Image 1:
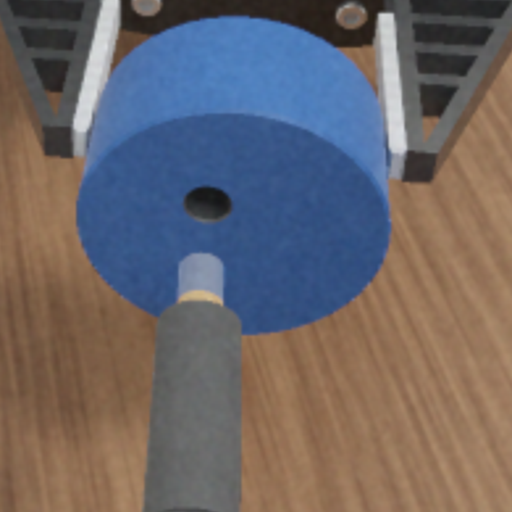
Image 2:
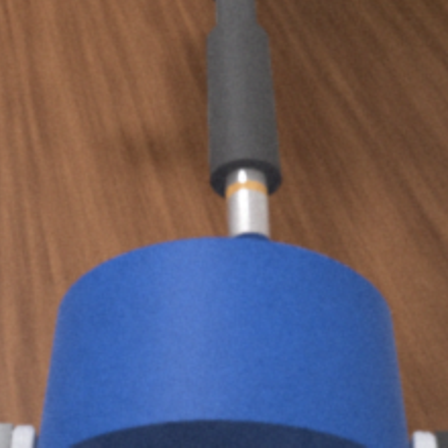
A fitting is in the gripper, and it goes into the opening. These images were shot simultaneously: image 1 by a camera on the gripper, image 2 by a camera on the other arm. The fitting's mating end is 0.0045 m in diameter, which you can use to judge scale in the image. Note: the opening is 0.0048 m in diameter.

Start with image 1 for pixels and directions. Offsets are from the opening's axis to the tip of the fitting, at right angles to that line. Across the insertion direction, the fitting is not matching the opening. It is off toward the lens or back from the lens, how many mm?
Back from the lens, 1.1 mm.
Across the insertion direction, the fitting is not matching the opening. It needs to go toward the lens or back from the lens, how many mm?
Toward the lens, 1.1 mm.
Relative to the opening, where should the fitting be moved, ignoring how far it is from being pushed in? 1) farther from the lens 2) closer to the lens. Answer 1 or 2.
2
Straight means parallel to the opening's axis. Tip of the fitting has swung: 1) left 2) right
1
